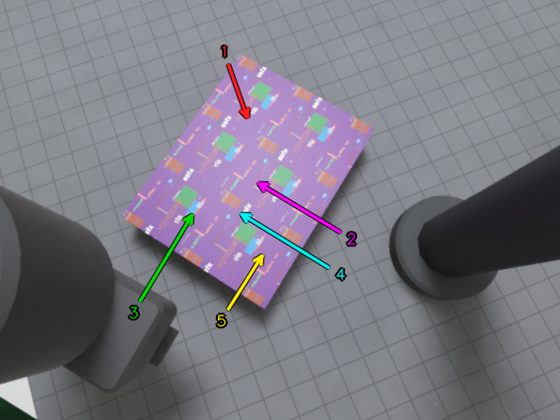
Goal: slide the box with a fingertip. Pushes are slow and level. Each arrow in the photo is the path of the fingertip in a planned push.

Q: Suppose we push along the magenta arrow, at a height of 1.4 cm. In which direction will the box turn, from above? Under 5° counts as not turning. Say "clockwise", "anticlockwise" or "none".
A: none
